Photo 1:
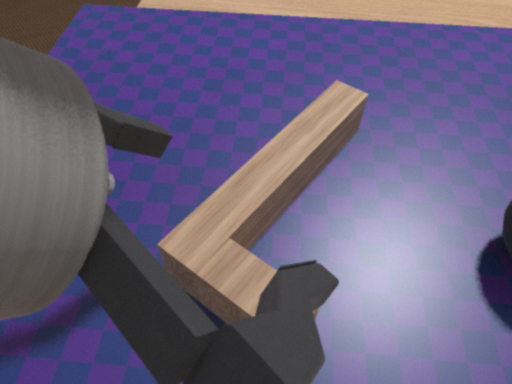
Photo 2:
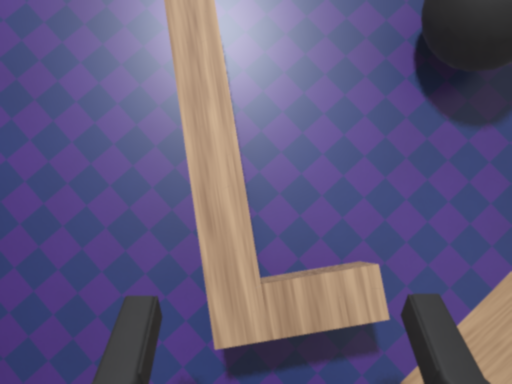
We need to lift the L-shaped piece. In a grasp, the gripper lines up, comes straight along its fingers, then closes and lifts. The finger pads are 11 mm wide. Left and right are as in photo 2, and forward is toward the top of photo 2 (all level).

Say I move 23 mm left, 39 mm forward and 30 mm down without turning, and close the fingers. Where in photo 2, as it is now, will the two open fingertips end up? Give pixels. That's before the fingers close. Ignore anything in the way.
[123, 198] and [317, 198]

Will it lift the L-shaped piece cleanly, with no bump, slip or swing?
No.
